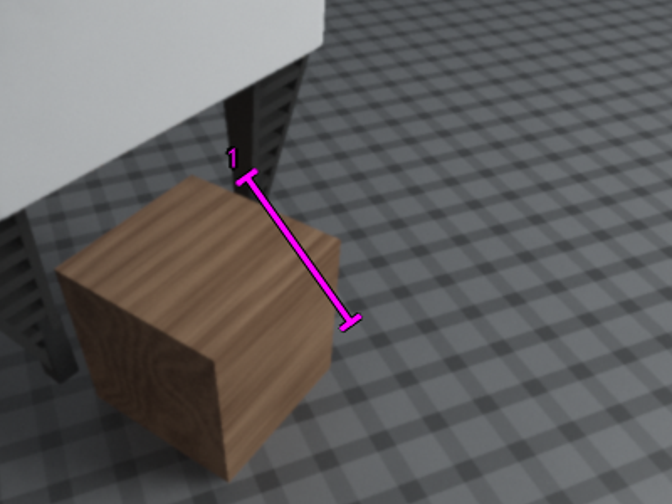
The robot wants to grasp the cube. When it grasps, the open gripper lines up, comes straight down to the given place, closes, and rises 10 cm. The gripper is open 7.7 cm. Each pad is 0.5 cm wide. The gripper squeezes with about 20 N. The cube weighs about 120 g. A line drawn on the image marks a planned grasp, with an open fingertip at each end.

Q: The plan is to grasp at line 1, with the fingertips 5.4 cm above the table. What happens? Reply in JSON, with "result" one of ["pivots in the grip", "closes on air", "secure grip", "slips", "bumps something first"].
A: {"result": "slips"}
